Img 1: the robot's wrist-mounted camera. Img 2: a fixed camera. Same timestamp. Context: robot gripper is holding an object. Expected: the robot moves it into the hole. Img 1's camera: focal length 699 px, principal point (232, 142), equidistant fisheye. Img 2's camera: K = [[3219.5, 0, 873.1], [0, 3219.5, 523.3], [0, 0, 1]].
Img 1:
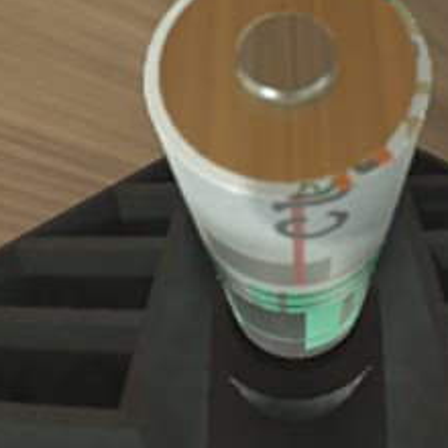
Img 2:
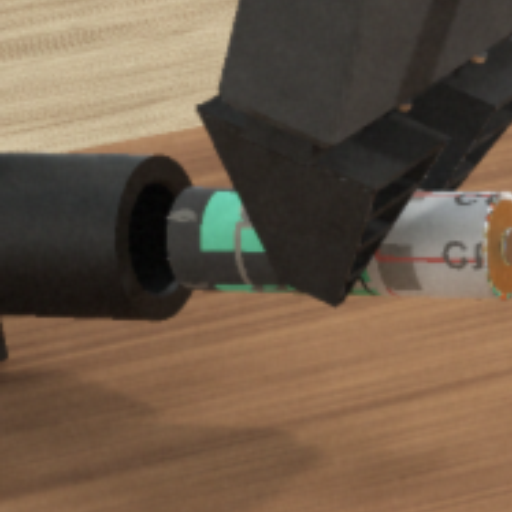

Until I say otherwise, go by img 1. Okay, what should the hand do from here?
It's lined up and straight, so guide it straight in.
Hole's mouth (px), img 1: (295, 304)
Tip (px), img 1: (296, 294)
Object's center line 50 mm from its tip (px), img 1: (292, 173)
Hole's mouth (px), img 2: (160, 238)
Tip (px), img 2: (192, 238)
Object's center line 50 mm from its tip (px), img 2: (415, 244)
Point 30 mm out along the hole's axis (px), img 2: (291, 241)
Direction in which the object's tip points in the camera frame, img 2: [-0.95, -0.05, 0.31]
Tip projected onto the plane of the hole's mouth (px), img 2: (159, 237)
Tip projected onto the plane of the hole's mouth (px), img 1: (296, 305)
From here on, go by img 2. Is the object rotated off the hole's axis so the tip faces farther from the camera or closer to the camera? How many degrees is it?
0°
